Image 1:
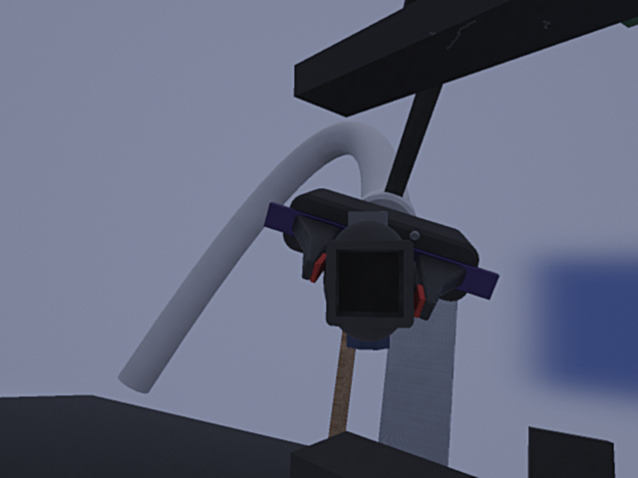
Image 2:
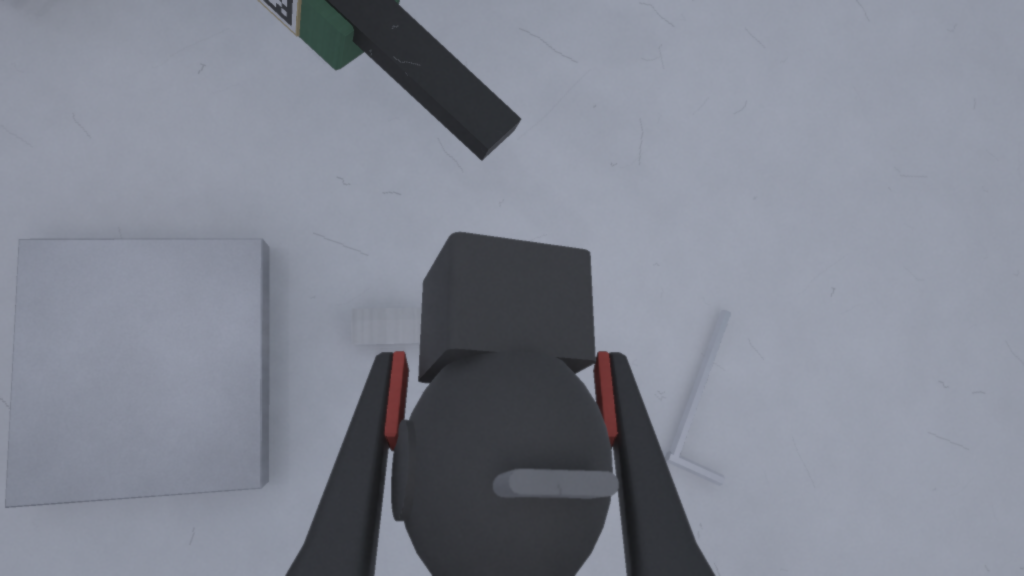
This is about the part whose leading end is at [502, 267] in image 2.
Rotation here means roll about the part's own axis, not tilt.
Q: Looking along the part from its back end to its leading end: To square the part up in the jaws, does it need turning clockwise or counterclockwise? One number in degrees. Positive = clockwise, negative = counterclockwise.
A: -17.8
